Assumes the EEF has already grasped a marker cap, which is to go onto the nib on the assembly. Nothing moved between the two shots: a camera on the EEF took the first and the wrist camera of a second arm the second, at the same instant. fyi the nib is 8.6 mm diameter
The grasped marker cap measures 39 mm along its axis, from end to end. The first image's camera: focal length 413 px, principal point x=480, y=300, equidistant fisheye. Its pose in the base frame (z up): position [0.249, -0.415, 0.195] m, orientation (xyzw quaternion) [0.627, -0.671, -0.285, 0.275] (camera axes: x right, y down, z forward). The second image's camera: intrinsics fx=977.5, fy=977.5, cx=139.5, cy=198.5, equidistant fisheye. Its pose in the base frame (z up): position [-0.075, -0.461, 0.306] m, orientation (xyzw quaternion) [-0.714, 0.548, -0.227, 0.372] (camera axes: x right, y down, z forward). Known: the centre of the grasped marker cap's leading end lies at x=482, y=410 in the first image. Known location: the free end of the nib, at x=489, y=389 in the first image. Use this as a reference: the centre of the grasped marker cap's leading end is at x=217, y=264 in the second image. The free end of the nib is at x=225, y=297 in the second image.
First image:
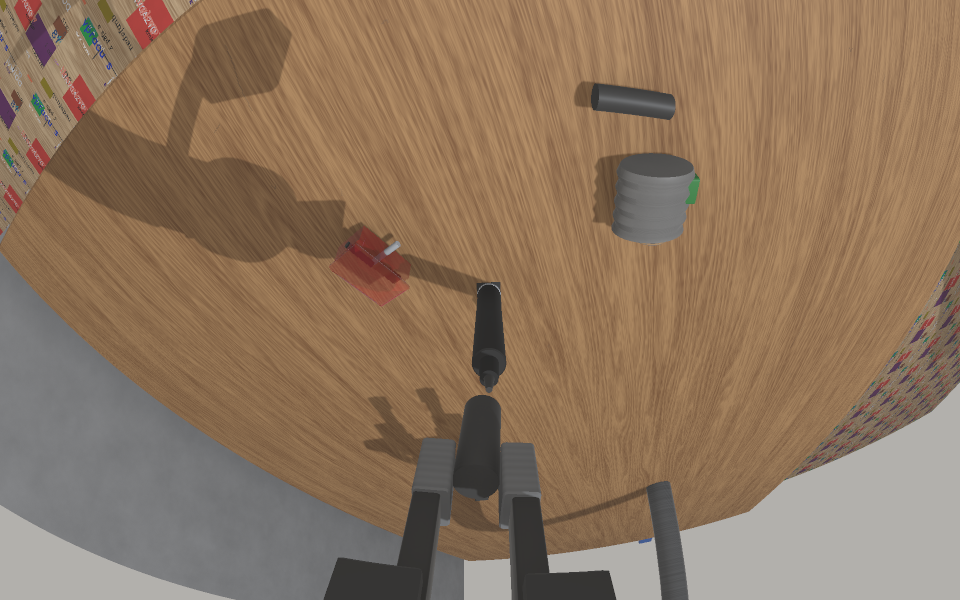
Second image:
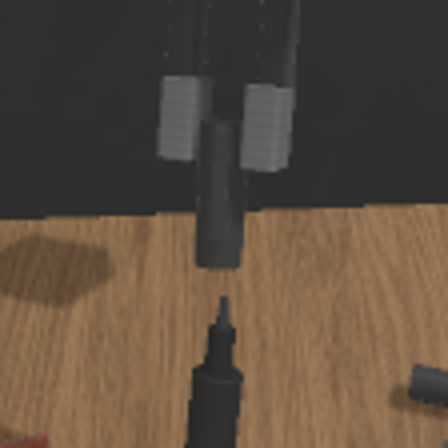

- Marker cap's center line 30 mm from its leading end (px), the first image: x=477, y=461
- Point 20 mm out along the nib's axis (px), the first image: x=489, y=419
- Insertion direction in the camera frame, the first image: [0.02, -0.30, 0.95]
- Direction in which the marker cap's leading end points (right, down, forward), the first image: [0.06, -0.29, 0.96]
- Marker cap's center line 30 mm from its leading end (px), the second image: x=223, y=156
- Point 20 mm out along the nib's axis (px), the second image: x=231, y=227
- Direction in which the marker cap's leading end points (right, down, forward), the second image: [-0.04, 0.99, 0.16]
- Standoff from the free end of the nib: 9.7 mm
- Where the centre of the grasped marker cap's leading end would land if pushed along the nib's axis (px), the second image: x=214, y=298
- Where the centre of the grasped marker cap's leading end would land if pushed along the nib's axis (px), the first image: x=483, y=396
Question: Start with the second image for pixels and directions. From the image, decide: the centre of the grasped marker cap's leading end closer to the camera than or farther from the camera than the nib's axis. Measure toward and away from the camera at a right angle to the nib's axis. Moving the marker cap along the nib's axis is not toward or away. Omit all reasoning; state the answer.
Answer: Closer
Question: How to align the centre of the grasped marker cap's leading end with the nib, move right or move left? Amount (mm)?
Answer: Right, 2.9 mm
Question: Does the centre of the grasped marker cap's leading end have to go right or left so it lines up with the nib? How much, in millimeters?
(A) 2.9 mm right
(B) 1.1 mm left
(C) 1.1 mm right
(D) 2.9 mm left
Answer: A
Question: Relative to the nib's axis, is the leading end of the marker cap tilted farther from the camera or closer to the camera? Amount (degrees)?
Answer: Closer, 1°
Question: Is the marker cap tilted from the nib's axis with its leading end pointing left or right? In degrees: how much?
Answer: Right, 2°
